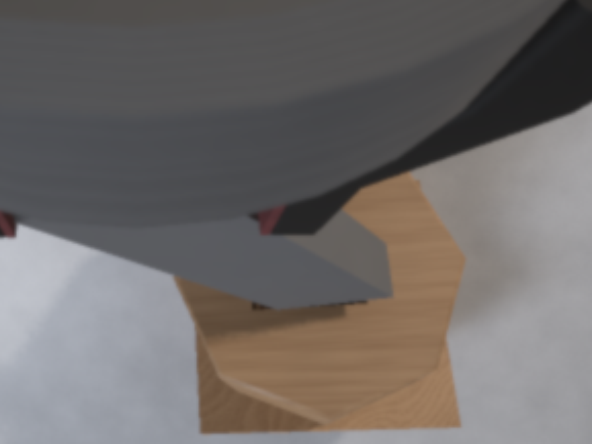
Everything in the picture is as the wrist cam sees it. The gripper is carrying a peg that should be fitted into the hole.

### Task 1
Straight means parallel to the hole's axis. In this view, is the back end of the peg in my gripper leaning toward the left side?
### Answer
Yes
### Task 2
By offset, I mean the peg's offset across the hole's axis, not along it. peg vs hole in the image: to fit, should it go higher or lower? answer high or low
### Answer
high
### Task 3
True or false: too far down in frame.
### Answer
True
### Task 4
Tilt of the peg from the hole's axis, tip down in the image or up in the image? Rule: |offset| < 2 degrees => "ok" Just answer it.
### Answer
ok
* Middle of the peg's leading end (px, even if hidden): x=331, y=278
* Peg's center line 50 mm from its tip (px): x=277, y=250
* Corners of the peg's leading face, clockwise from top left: x=278, y=262, x=384, y=248, x=390, y=294, x=281, y=306
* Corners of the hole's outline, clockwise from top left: x=248, y=260, x=361, y=252, x=368, y=303, x=252, y=310
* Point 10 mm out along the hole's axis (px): x=306, y=275
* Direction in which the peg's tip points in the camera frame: [0.52, 0.28, 0.80]
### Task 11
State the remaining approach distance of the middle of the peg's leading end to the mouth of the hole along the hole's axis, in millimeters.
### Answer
Can't tell exactly from nearly end-on: probably 0 to 19 mm. A look from the side would help.
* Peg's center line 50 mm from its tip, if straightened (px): x=336, y=241
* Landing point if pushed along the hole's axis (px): x=330, y=284
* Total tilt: 20 degrees
